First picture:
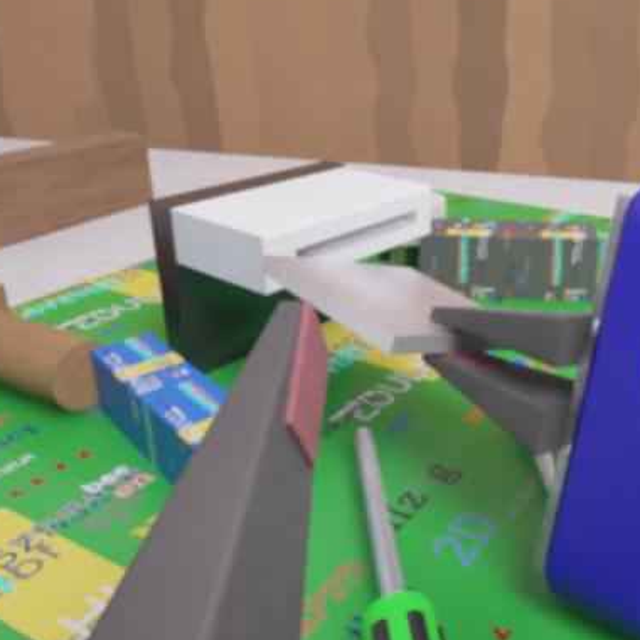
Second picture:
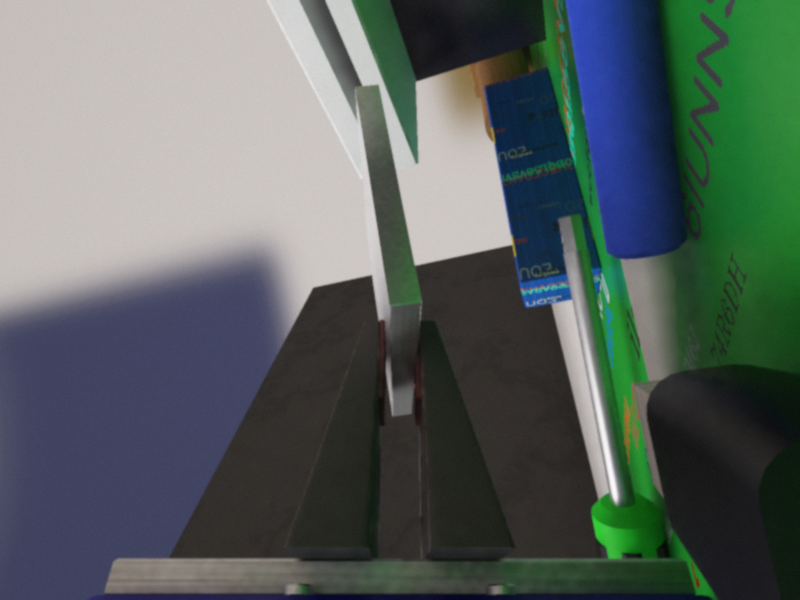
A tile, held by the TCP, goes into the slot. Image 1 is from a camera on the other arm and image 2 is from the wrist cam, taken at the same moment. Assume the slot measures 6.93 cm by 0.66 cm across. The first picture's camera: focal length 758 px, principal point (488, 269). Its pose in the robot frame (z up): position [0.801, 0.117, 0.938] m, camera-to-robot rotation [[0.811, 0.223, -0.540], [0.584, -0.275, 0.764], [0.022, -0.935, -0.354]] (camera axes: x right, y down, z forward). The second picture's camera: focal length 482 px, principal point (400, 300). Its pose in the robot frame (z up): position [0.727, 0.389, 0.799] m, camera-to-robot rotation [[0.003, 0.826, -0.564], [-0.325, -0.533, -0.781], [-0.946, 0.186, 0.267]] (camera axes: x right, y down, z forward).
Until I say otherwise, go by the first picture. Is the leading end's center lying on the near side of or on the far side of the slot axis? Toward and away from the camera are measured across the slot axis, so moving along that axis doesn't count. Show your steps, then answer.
The first picture: leading end at (342, 269), slot at (361, 235)
The second picture: leading end at (372, 183), slot at (332, 45)
Let g be the gap along the axis, d the offset away from the first picture's camera, and s the offset downward in the first picture
s ≈ 14.6 mm
In the first picture it looks -3.5 mm out along the axis: 0.74 g + 0.67 d - 0.02 s = -3.5
In the second picture it looks 34.7 mm out along the axis: 0.47 g - 0.87 d - 0.11 s = 34.7
Solving: g = 22.5 mm, d = -29.6 mm
=> near side
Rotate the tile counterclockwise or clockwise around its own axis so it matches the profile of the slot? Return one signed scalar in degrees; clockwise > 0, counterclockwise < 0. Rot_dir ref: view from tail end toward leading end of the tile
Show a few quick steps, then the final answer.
Across its leading end, its midline runs from (339, 277) to (344, 261)
Matched to the slot, that would run from (342, 277) to (342, 261)
So it's rolled about 19° clockwise
=> -19
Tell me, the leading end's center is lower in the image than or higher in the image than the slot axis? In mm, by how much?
lower, 14.6 mm
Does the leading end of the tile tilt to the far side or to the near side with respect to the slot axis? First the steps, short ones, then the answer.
Leading end at (342, 269)
50 mm back along its center line: (439, 325)
If it were straight, that would be at (452, 303)
The difference has a component of 5.0 px to the near side
At about 1.76 px/mm, that's 5.0 / 1.76 = 2.8 mm
Its tail end leans asin(2.8 / 50) = 3° that way, so its leading end points to the far side
=> far side
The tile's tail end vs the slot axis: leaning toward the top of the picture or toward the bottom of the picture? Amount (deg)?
down, 9 degrees
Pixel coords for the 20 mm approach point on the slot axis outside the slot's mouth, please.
(398, 245)
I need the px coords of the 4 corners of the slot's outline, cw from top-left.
(295, 249), (416, 209), (417, 223), (296, 266)
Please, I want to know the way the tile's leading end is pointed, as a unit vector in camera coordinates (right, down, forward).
[-0.73, -0.36, 0.58]
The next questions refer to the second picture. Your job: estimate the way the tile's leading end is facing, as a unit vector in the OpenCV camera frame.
[-0.15, -0.85, 0.50]
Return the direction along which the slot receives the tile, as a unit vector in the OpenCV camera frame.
[0.00, -0.82, 0.57]
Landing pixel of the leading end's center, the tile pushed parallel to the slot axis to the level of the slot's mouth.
(374, 138)
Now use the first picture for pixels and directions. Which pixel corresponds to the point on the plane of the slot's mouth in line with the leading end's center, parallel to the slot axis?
(299, 256)
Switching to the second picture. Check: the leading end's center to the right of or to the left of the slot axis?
right
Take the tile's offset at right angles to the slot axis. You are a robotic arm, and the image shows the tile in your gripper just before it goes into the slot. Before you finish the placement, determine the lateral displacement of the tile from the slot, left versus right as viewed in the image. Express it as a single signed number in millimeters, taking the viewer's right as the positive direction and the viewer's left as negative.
+15.4 mm
